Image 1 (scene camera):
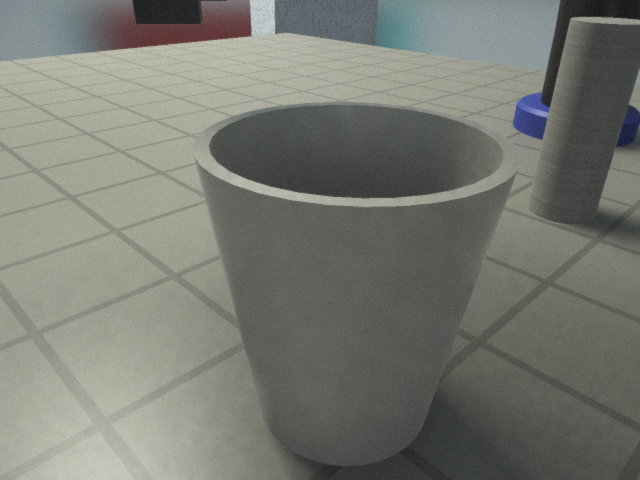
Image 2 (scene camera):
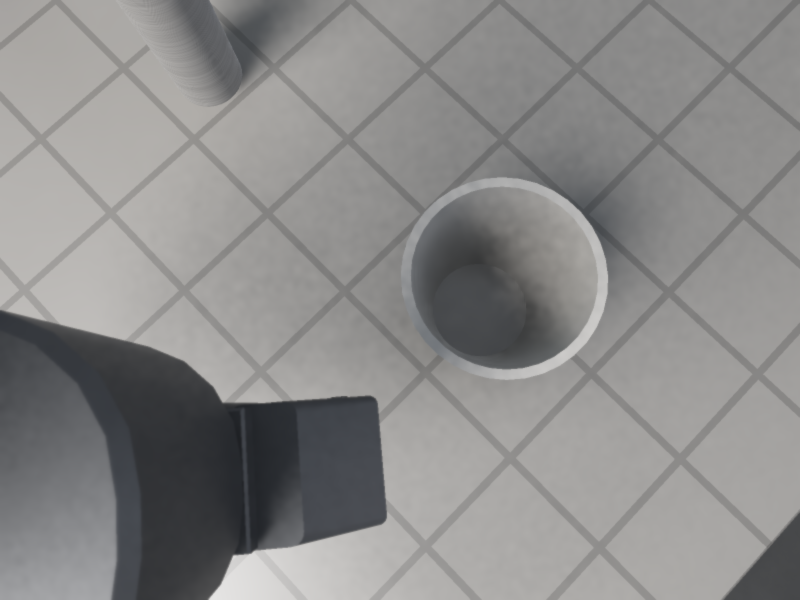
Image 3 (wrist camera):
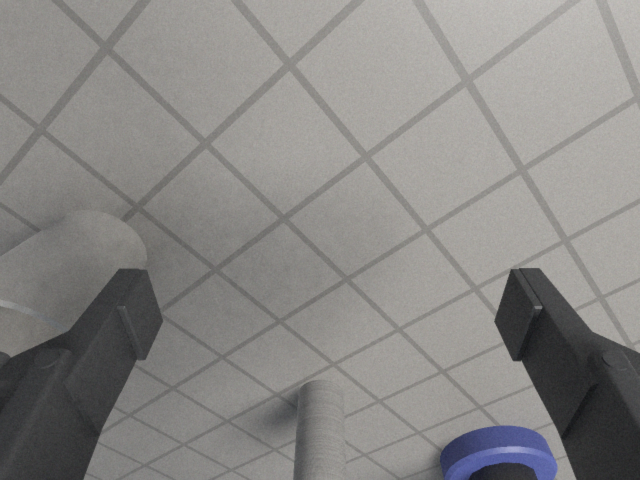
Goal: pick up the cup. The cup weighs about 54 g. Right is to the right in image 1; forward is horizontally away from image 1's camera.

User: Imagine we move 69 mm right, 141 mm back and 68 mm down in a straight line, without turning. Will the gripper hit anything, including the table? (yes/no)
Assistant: yes
